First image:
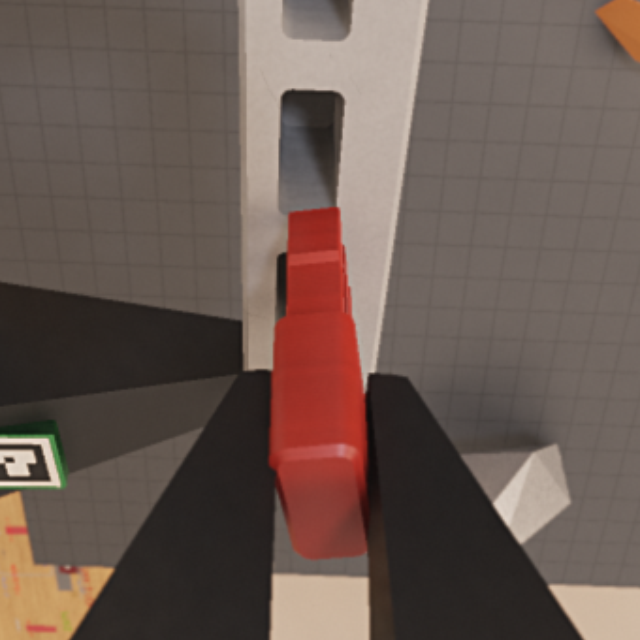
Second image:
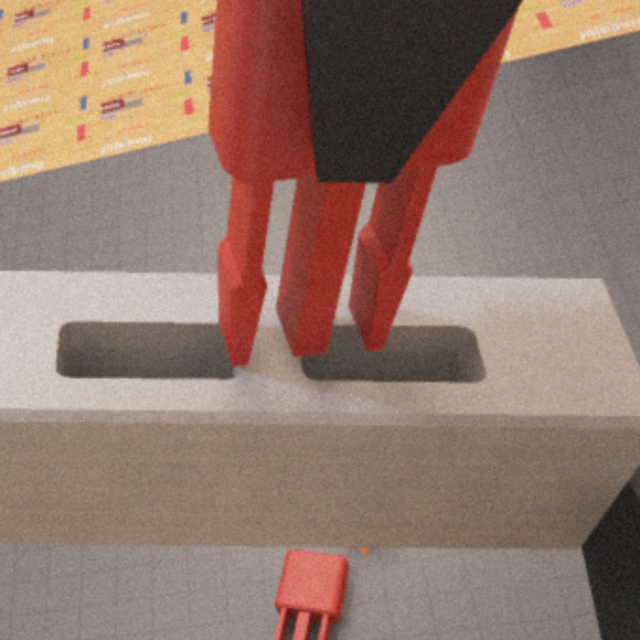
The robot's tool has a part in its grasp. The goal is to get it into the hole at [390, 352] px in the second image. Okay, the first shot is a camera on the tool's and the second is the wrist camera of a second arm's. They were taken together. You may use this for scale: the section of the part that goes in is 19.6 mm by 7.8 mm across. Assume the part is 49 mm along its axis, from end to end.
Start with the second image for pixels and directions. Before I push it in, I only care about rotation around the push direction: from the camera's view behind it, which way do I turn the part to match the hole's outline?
Clockwise

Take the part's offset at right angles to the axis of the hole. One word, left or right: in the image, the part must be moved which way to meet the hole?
right

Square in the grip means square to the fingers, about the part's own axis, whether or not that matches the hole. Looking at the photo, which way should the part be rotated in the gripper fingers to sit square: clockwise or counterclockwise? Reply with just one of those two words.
clockwise

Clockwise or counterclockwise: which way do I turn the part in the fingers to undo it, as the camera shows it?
clockwise

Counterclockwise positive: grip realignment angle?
-10°
